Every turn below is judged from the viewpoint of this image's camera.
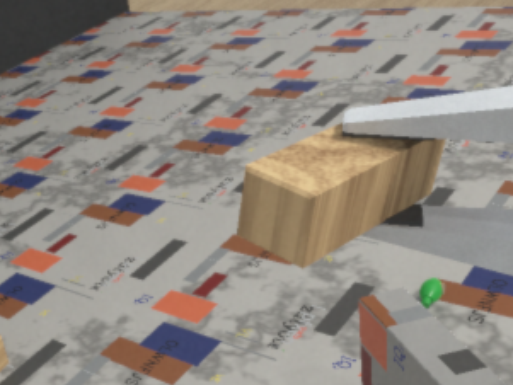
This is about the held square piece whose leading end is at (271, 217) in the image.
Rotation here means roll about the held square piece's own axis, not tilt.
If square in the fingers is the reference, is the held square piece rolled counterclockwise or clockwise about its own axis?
Clockwise
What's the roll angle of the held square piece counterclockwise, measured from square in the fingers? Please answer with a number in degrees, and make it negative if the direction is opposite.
-8
